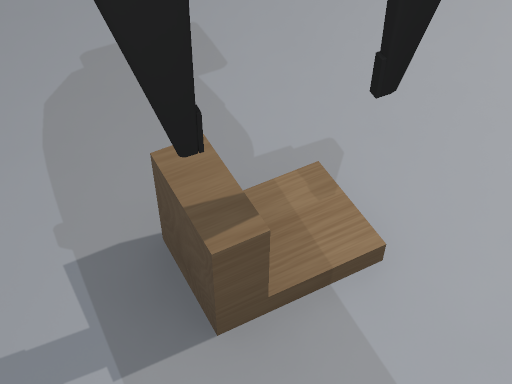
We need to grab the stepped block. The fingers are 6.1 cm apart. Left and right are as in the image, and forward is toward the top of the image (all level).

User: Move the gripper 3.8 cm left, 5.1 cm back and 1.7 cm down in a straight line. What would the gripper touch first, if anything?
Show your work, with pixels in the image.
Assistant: Path of the gripper's tip: (290, 120) to (162, 281)
Height above the table: 8.6 cm to 6.9 cm
Nothing is in the way.
Answer: Nothing
